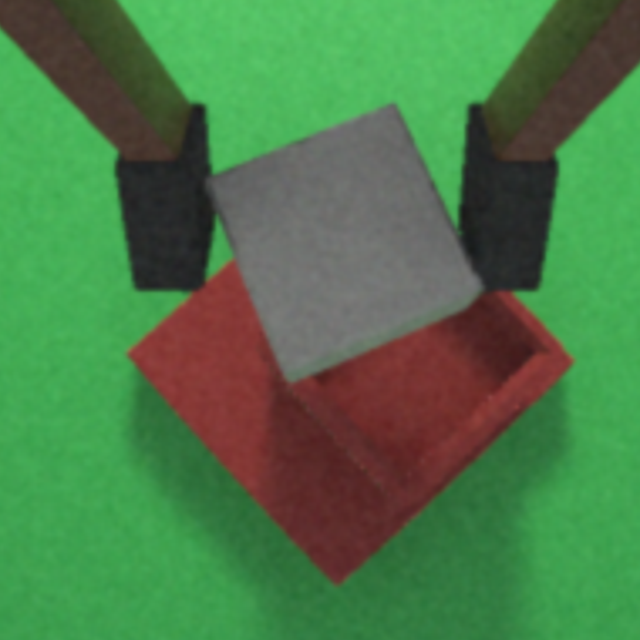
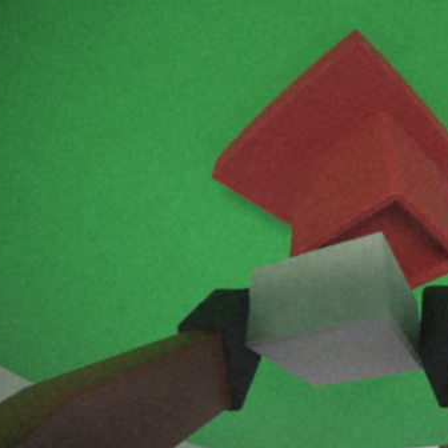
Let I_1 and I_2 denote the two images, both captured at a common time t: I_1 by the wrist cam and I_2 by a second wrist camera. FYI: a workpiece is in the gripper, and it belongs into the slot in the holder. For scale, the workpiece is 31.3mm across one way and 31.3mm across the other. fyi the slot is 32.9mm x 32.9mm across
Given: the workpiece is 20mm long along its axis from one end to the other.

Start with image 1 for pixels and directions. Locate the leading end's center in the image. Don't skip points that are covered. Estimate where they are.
(340, 260)
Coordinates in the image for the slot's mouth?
(412, 349)
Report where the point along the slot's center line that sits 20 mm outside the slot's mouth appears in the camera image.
(422, 335)
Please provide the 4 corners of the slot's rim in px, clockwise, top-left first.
(283, 344), (415, 224), (538, 353), (407, 477)
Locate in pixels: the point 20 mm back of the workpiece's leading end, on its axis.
(341, 231)
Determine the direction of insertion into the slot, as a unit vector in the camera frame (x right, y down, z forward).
[0.00, 0.22, 0.97]
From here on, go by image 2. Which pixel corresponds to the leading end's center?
(341, 283)
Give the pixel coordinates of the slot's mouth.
(383, 261)
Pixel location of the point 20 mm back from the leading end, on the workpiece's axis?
(342, 359)
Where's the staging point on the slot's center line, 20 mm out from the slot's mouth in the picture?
(388, 319)
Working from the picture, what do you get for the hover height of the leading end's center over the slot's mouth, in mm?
16.4 mm
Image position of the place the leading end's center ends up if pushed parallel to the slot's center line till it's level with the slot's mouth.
(340, 233)
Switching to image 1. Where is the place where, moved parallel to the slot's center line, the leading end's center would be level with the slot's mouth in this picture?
(340, 278)
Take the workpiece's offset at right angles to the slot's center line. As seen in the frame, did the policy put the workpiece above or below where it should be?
Above
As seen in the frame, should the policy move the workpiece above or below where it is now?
Below
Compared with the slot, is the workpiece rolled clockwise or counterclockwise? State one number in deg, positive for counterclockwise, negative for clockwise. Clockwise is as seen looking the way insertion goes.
-19
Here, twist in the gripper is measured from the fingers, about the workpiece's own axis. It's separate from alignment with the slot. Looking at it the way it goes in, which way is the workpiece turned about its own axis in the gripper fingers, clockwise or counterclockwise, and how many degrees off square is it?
23° counterclockwise
